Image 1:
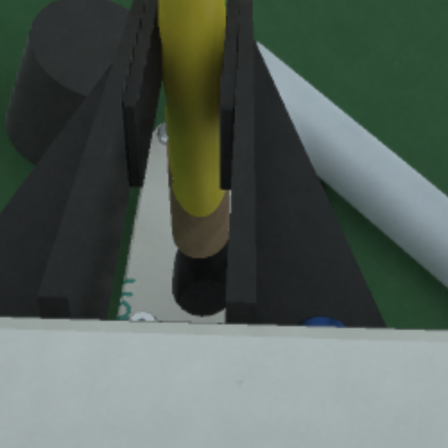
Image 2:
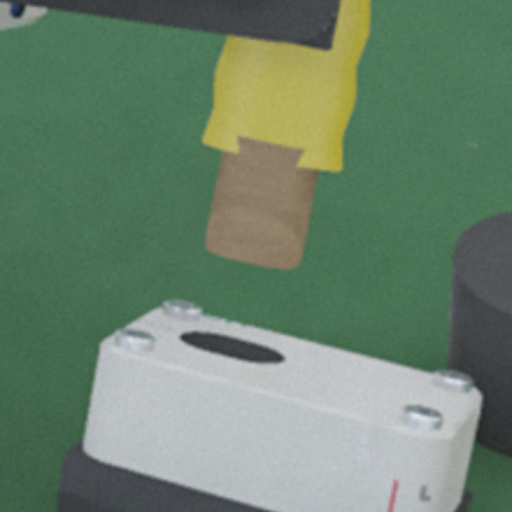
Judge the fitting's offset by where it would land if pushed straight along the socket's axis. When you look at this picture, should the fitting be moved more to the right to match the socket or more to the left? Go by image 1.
right
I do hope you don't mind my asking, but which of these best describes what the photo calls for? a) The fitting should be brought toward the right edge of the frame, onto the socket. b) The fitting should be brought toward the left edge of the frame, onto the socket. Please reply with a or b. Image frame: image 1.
a
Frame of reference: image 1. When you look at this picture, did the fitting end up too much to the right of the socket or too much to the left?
left
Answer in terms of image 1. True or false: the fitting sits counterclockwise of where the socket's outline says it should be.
True.
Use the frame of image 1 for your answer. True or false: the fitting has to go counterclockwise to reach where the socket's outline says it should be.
False.
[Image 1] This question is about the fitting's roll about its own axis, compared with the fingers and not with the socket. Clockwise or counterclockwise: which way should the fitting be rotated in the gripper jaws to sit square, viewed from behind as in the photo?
Clockwise
